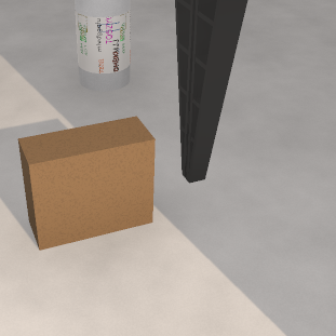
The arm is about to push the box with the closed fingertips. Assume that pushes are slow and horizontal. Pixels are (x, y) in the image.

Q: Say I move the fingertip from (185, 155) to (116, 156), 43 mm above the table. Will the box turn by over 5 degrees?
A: No
